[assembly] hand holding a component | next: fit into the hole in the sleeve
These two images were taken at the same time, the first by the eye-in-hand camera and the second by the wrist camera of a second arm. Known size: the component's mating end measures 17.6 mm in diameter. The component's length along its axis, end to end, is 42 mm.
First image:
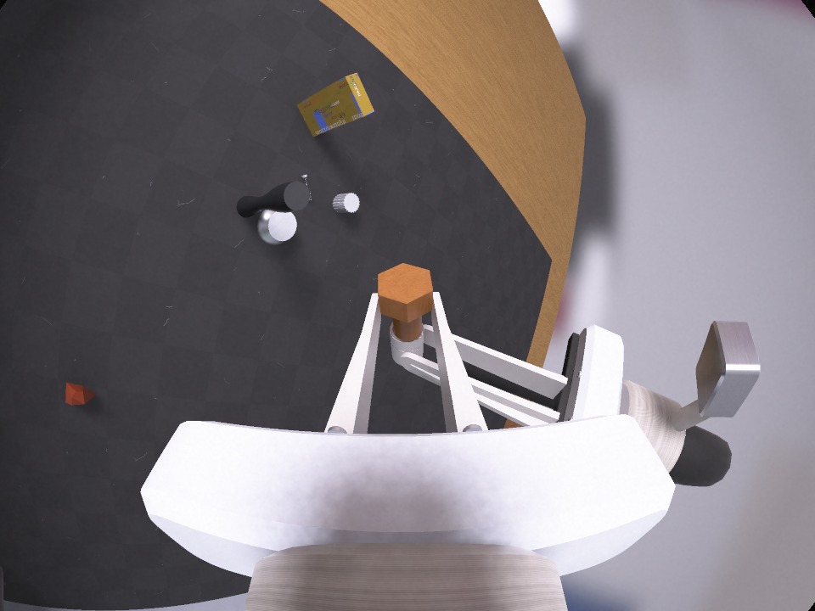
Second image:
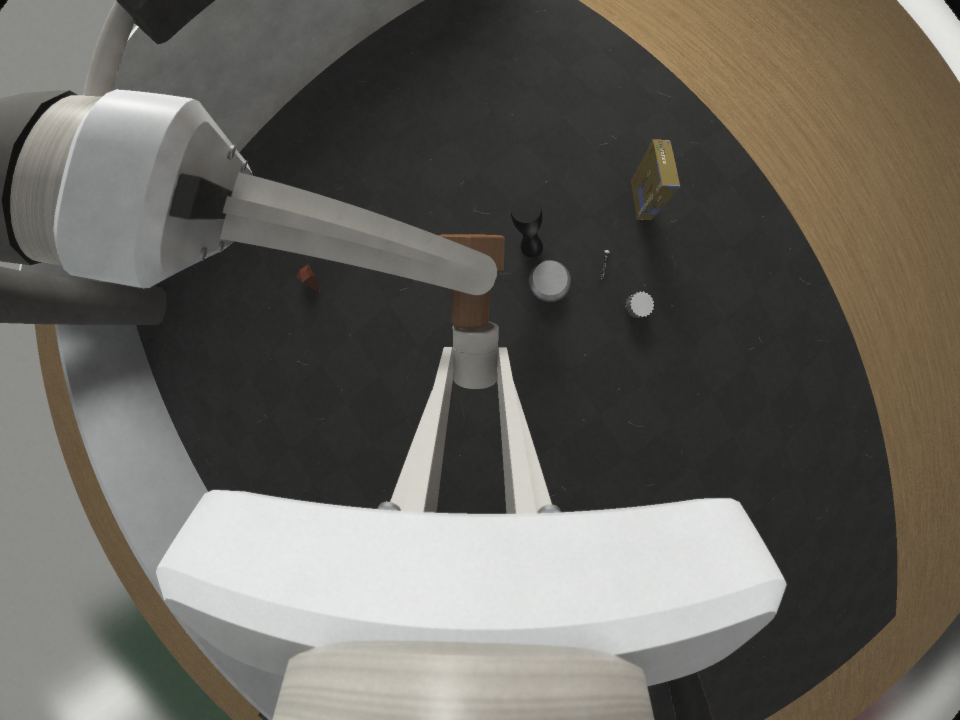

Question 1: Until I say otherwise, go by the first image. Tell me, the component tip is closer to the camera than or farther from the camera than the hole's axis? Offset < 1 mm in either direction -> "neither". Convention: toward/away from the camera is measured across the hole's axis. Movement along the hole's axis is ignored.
closer
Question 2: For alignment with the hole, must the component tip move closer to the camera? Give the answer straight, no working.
no
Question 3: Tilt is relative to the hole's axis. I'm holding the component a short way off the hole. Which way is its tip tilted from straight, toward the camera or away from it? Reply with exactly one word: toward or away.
toward
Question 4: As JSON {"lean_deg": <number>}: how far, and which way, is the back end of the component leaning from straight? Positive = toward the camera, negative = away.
{"lean_deg": -1.7}
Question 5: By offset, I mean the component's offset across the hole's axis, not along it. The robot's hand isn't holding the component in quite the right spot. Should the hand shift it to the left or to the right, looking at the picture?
It should shift it to the left.
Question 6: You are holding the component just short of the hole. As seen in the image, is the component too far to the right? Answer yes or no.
Yes
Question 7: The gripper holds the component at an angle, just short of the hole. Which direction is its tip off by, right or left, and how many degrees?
Right, 1.8 degrees
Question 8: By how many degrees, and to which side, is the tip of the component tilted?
1.8° to the right
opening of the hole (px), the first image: (406, 328)
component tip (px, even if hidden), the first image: (408, 332)
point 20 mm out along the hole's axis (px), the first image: (406, 307)
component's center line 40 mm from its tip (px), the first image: (404, 284)
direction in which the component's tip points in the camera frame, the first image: [0.06, 0.69, 0.72]
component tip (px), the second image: (469, 325)
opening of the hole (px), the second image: (475, 326)
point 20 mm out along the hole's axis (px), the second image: (475, 285)
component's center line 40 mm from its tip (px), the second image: (471, 240)
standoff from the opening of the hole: 1.2 mm
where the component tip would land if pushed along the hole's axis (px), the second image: (469, 327)
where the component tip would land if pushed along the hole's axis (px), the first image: (408, 333)
